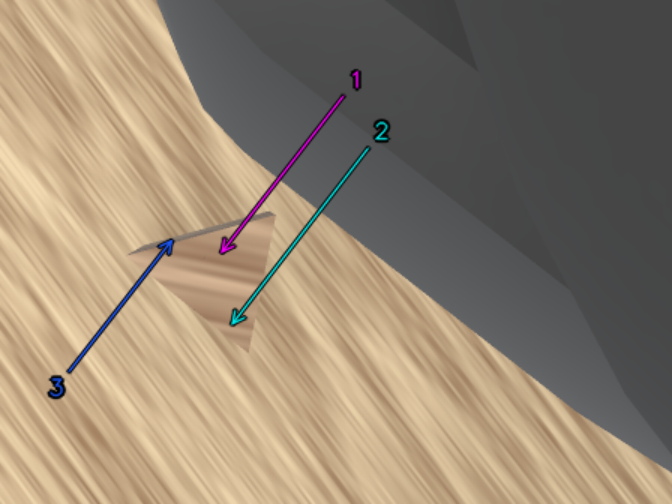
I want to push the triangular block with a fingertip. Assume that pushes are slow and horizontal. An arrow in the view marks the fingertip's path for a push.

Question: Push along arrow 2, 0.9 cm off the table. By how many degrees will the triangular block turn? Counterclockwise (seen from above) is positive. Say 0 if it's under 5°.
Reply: -28
